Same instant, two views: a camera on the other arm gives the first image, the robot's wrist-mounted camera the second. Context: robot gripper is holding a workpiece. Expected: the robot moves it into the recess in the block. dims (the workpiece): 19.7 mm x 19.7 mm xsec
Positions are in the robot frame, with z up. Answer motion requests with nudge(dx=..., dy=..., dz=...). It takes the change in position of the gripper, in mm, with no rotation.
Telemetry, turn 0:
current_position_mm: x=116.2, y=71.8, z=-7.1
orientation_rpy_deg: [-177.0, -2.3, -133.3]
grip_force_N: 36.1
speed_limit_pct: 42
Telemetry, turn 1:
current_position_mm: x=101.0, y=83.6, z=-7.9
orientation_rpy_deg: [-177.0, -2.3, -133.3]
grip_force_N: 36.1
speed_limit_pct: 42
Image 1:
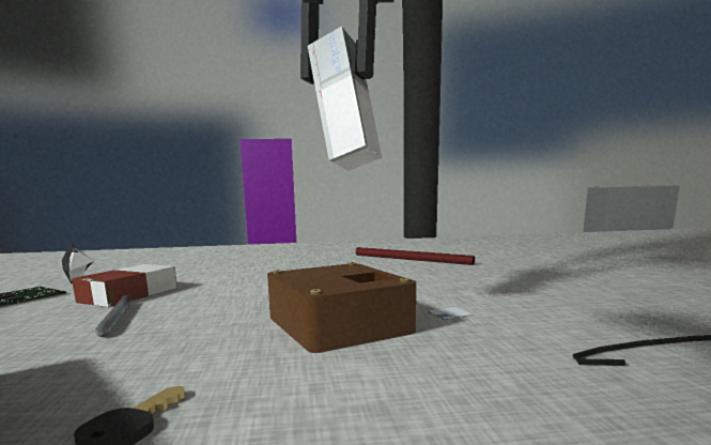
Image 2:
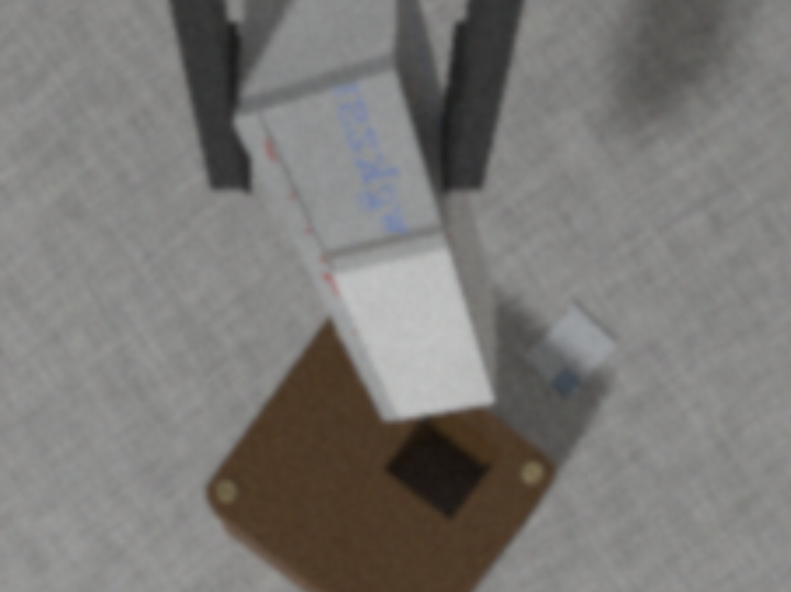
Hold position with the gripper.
nudge(dx=0.0, dy=0.0, dz=0.0)

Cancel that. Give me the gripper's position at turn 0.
x=116.2, y=71.8, z=-7.1
